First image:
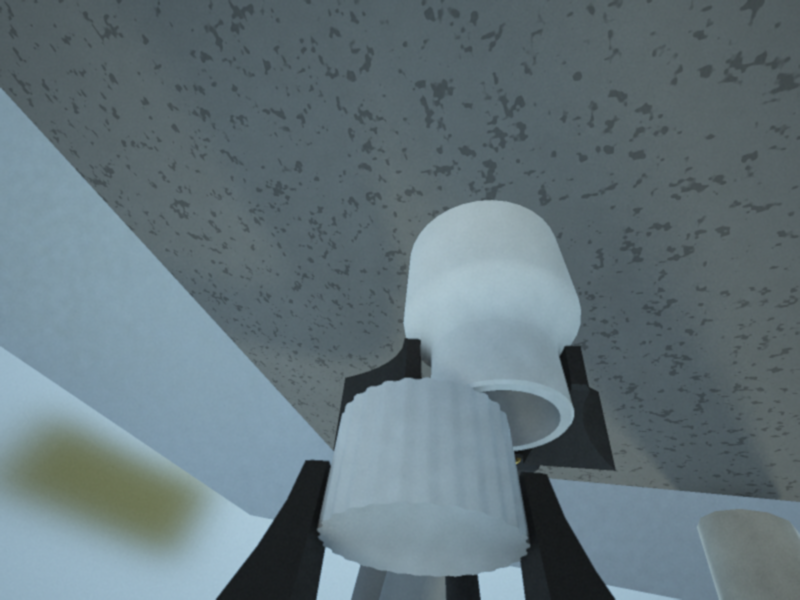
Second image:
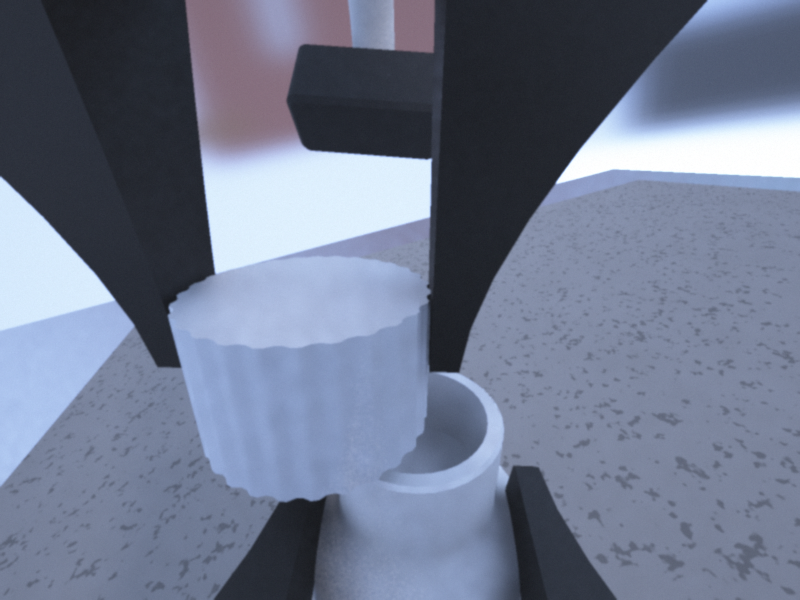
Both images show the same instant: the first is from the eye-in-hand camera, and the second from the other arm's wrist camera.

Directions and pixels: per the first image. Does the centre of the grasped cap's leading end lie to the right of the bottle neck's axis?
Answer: No
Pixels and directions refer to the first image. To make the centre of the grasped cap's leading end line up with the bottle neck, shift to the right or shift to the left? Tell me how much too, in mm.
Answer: Right, 17.1 mm
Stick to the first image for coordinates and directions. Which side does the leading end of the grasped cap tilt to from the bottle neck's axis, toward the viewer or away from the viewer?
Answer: Away
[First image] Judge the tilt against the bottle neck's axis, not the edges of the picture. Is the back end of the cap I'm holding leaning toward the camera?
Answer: Yes.
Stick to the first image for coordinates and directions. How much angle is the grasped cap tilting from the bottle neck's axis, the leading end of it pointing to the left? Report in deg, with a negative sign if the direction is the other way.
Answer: +2
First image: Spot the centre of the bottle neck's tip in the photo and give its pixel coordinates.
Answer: (499,421)
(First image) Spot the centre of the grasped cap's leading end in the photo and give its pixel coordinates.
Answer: (423,430)
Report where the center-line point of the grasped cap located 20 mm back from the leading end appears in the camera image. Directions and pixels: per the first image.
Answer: (421,527)
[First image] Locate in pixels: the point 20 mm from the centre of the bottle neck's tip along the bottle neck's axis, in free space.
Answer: (511,520)
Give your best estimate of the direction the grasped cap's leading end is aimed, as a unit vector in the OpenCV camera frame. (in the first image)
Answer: [0.07, -0.65, 0.76]
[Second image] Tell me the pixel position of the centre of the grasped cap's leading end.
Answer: (321,409)
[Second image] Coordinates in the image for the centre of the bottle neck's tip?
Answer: (416,413)
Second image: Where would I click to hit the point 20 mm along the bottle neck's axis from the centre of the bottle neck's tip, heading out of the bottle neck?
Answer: (416,318)
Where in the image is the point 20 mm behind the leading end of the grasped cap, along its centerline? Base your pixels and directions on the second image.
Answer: (310,306)
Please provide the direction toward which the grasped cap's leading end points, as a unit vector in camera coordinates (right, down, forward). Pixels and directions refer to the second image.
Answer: [-0.01, 0.92, 0.39]
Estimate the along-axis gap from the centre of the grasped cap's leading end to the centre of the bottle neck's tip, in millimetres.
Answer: 2.3 mm
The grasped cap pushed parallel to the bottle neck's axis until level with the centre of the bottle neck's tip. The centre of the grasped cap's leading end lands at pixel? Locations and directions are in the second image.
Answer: (322,419)
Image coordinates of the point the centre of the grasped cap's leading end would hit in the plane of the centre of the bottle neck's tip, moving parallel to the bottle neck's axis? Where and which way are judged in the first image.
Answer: (424,420)
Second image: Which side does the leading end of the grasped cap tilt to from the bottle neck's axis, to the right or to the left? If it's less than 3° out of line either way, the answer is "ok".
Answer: ok
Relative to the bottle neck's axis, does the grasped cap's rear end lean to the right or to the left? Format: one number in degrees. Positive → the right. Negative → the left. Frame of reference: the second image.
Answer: +2
